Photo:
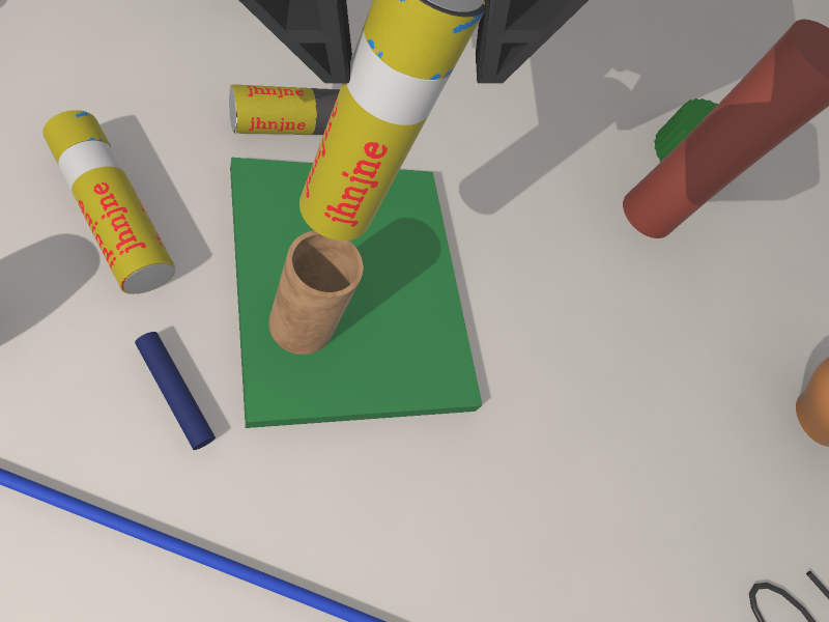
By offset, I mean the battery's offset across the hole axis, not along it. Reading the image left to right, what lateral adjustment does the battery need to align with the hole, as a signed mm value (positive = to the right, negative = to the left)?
+2.5 mm
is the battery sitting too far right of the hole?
no
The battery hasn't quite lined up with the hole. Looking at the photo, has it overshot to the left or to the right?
It has overshot to the left.
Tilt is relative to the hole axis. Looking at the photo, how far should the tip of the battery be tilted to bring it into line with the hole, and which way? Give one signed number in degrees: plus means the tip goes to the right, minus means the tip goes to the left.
3°
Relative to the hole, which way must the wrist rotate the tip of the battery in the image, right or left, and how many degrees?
Right, 3 degrees
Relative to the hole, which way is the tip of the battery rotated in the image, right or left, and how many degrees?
Left, 3 degrees
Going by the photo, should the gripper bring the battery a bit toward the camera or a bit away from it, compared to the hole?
A bit away from the camera, 2.4 mm.
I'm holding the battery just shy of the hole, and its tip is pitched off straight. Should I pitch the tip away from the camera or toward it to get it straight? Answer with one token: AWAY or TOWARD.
AWAY
